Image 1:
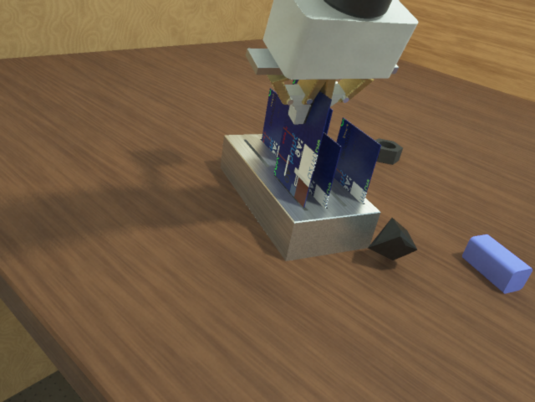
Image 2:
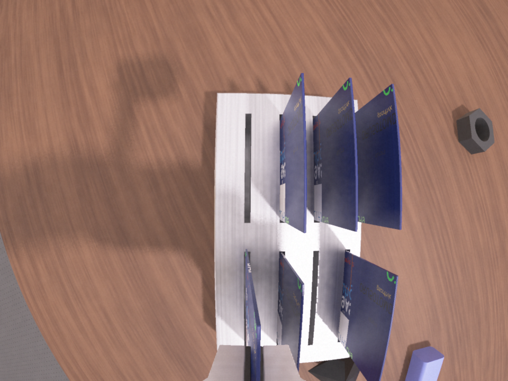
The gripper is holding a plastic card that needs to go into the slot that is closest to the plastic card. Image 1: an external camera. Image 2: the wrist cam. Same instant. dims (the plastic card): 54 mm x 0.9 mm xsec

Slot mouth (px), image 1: (290, 191)
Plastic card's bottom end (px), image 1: (288, 189)
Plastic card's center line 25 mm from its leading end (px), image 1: (294, 162)
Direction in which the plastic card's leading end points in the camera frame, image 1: [-0.18, 0.85, 0.50]
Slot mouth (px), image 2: (247, 303)
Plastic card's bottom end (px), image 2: (246, 298)
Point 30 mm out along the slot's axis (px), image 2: (247, 328)
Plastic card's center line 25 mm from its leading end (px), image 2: (248, 318)
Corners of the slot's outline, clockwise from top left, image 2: (244, 251), (250, 251), (250, 348), (244, 348)
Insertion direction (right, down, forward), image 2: [-0.03, 0.03, 1.00]
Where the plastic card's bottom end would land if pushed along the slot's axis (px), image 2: (246, 298)
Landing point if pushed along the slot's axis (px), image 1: (288, 190)

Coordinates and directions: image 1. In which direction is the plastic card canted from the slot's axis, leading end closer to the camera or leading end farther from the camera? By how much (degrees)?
1 degree closer

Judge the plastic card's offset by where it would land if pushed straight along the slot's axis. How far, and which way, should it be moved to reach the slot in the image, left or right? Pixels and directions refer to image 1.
2 mm right

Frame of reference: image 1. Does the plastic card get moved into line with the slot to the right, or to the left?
right

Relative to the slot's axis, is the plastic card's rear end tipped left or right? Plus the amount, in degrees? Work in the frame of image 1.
1 degree right

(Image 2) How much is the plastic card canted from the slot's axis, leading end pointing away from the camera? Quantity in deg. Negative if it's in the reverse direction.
0
